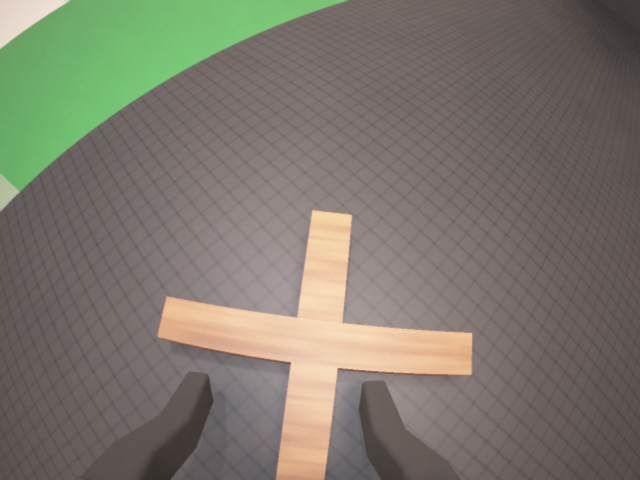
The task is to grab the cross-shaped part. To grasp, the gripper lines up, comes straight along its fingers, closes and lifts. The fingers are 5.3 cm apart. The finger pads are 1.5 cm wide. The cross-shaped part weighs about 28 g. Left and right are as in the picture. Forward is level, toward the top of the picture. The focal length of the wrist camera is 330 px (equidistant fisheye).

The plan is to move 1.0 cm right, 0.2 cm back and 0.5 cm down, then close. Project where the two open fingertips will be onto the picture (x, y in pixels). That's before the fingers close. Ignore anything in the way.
(239, 396) and (383, 400)

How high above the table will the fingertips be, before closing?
0.9 cm

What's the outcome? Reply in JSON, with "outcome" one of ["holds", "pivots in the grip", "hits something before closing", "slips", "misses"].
{"outcome": "holds"}

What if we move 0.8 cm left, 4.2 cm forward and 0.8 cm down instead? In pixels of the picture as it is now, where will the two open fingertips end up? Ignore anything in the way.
(205, 285) and (334, 291)

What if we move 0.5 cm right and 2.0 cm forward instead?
(226, 337) and (372, 342)
